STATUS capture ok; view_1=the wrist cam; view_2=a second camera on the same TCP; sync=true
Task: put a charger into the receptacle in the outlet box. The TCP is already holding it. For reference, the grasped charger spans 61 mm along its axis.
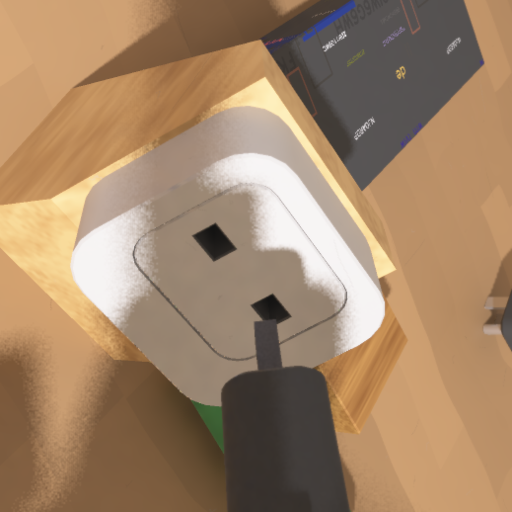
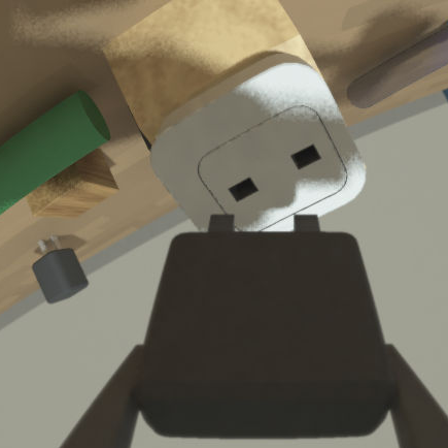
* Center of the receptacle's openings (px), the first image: (243, 277)
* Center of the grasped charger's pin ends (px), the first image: (267, 371)
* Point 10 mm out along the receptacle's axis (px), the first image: (245, 310)
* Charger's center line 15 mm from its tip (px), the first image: (275, 439)
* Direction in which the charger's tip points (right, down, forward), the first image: [-0.14, -0.56, 0.82]
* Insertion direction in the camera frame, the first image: [-0.11, -0.50, 0.86]
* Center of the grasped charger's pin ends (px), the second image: (264, 219)
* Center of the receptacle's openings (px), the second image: (274, 173)
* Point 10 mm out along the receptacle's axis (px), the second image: (277, 187)
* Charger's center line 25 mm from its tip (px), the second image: (264, 279)
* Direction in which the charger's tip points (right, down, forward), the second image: [-0.01, -0.70, 0.71]
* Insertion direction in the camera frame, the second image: [-0.08, -0.68, 0.73]
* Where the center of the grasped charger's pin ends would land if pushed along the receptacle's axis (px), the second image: (258, 184)
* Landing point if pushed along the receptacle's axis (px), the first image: (261, 294)
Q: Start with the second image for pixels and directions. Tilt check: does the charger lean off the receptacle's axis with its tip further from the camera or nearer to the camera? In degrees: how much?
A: 1° nearer
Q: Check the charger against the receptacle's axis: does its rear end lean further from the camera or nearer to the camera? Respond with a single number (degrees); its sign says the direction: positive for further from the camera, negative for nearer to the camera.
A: 1
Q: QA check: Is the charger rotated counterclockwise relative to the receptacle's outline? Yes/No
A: No
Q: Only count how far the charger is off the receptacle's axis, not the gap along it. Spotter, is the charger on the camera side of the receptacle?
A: No
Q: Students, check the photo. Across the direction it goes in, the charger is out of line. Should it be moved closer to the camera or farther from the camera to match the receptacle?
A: Closer
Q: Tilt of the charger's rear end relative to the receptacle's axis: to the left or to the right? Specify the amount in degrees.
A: 5° left
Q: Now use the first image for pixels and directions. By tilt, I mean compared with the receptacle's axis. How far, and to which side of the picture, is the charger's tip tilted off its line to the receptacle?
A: 2° to the left
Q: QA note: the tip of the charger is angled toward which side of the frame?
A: Left
